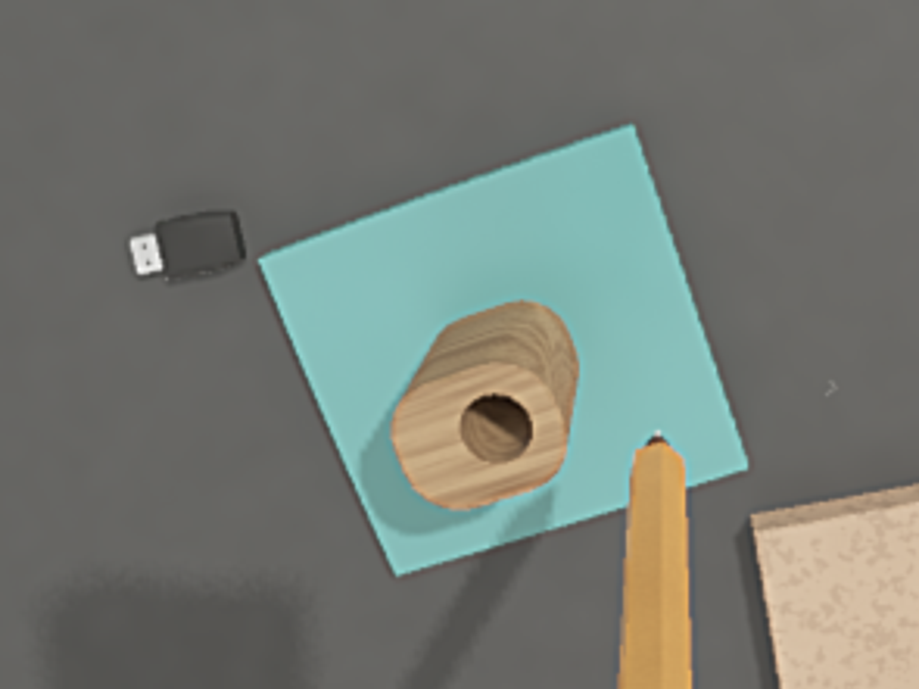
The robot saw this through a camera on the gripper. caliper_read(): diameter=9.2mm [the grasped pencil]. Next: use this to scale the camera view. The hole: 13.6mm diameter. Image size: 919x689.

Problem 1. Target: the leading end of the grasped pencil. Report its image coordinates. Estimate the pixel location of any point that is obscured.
(657, 433)

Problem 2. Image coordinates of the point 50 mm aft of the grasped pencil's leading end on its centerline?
(655, 592)

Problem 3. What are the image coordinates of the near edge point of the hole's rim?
(500, 393)

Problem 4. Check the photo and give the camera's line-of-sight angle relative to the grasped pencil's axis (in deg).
25°

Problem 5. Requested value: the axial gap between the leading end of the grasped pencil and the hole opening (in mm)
12.0 mm

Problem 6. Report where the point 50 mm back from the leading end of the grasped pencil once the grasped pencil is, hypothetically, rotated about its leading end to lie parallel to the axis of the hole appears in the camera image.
(660, 569)

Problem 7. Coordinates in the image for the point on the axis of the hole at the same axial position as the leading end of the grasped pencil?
(488, 453)

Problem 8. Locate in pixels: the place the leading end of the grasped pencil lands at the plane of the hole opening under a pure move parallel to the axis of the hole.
(657, 409)

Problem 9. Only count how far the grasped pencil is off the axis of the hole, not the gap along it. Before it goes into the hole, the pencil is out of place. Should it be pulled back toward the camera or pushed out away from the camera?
Pushed out

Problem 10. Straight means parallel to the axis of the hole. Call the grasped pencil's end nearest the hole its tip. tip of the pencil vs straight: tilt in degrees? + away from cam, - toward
-4°
